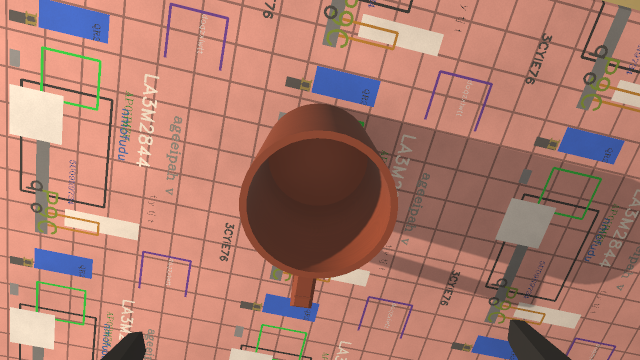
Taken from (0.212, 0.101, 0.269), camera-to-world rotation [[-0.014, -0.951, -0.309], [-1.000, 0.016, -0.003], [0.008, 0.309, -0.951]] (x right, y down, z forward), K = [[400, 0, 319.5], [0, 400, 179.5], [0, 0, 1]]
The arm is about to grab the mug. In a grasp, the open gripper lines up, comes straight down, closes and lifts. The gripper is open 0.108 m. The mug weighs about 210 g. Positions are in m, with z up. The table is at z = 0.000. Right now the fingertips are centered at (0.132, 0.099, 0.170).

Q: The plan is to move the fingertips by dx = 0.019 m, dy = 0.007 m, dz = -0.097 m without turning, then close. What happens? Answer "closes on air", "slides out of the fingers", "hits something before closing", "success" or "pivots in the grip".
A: success

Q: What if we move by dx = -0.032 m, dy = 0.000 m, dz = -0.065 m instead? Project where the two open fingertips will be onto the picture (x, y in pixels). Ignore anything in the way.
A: (211, 302) and (438, 295)

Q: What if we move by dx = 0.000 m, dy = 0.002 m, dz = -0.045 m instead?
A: (184, 264) and (453, 255)

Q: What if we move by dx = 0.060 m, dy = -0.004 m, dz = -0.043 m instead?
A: (178, 114) and (485, 104)

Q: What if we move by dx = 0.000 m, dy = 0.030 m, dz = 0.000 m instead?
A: (43, 342) and (408, 331)
